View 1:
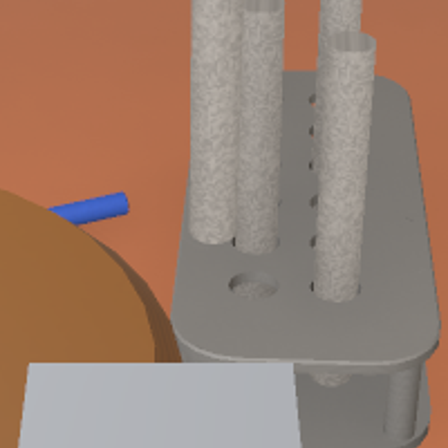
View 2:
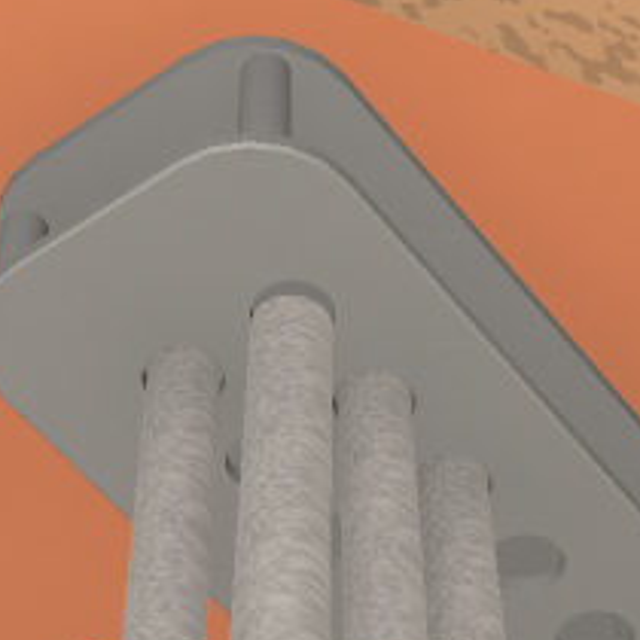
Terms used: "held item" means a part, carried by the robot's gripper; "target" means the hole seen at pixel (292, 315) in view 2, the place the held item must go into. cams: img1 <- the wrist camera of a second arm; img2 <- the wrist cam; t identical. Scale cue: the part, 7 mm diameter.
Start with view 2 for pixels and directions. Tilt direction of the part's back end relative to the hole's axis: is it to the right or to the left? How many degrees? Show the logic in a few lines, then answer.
Tip at (291, 327)
30 mm back along its center line: (282, 583)
If it were straight, that would be at (290, 583)
The difference has a component of 8.0 px to the left
At about 13.76 px/mm, that's 8.0 / 13.76 = 0.6 mm
Its back end leans asin(0.6 / 30) = 1° that way, so its tip points to the right
Answer: left, 1 deg

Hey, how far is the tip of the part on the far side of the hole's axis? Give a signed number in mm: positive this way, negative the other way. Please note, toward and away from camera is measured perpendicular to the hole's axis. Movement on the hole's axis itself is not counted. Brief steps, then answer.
View 2: tip at (291, 327), hole at (292, 315)
View 1: tip at (212, 230), hole at (254, 285)
Let g be the gap along the axis, d the offset away from view 2's camera, and s the offset to the right in view 2
s ≈ -0.1 mm
In view 2 it looks 1.1 mm out along the axis: 0.61 g + 0.79 d = 1.1
In view 1 it looks 8.0 mm out along the axis: 0.83 g + 0.44 d + 0.34 s = 8.0
Solving: g = 15.1 mm, d = -10.3 mm
Answer: -10.3
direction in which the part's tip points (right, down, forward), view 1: [0.00, 0.80, 0.60]
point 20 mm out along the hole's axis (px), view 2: (292, 458)
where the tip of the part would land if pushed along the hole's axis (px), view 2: (292, 223)
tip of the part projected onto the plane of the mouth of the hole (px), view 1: (212, 314)
